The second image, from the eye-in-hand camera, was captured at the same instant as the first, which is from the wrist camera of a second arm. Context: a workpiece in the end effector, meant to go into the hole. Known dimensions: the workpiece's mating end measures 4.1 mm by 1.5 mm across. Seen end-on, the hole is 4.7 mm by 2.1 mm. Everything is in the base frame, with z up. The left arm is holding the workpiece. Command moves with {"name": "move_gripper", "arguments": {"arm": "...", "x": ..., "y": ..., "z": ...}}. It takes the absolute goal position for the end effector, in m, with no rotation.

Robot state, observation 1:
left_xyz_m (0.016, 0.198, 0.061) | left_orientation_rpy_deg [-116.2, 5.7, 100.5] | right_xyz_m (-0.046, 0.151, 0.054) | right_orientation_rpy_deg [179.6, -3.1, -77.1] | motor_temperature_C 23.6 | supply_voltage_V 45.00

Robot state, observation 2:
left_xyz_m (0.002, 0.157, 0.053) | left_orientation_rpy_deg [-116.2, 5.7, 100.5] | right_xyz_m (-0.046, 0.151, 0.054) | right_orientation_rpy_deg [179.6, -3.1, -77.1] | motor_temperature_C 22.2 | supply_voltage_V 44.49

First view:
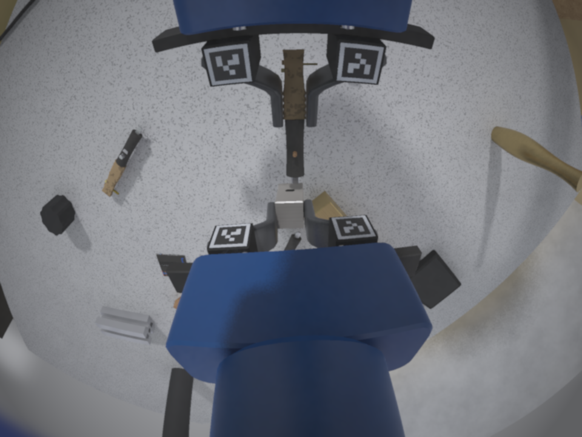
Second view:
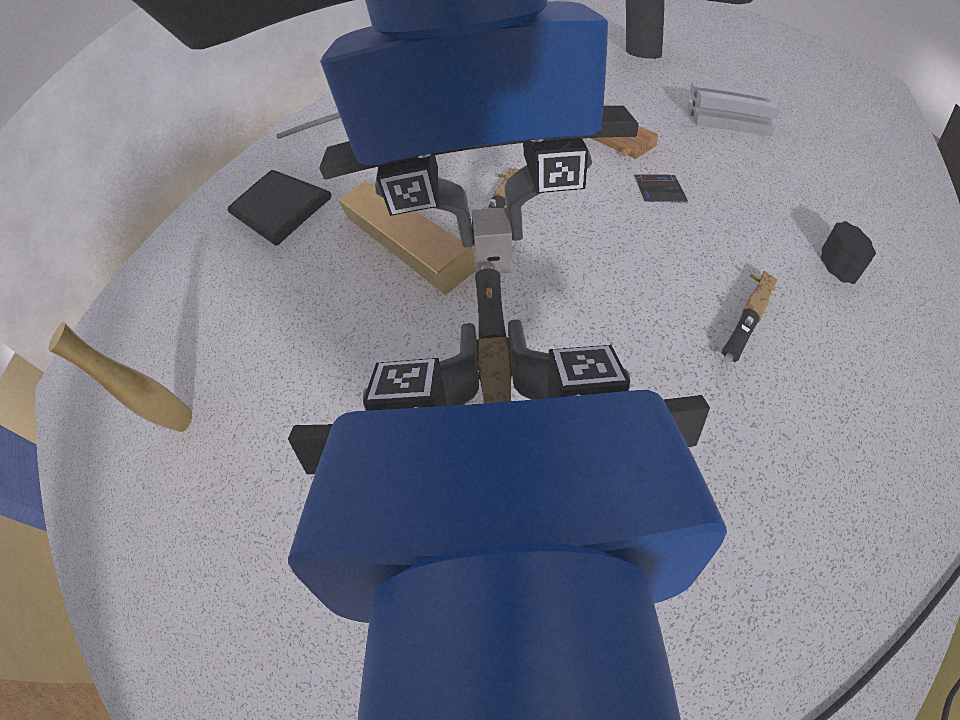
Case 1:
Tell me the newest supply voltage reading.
44.49 V
